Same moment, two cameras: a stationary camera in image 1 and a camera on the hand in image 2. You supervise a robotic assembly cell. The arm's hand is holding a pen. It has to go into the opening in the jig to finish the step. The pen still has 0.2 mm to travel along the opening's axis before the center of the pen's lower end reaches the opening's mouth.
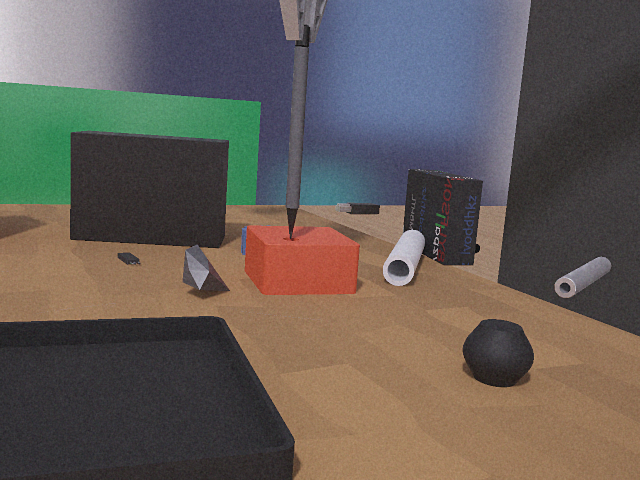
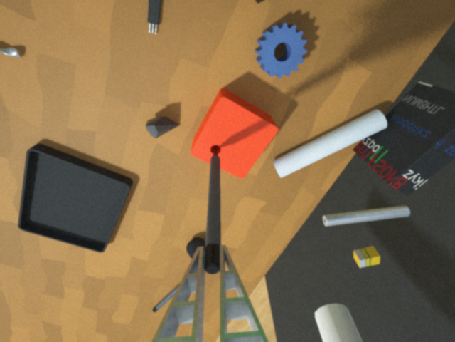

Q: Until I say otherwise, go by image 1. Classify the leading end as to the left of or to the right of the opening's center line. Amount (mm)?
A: 0 mm
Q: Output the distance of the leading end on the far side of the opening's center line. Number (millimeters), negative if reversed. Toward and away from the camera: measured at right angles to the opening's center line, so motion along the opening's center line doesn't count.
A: 0
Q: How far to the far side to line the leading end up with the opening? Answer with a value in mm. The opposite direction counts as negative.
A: 0
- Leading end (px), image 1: (290, 238)
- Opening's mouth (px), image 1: (291, 239)
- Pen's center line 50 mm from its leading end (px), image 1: (295, 159)
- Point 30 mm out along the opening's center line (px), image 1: (294, 192)
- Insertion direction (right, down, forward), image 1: [-0.07, 0.98, 0.17]
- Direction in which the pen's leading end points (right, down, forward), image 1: [-0.07, 0.98, 0.18]
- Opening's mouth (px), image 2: (215, 149)
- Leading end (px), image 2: (215, 149)
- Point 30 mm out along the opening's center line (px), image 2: (215, 165)
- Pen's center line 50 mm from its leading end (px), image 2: (214, 178)
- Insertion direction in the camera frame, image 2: [-0.03, -0.53, 0.85]
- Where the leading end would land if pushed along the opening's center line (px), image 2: (215, 149)
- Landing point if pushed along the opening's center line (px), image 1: (290, 239)
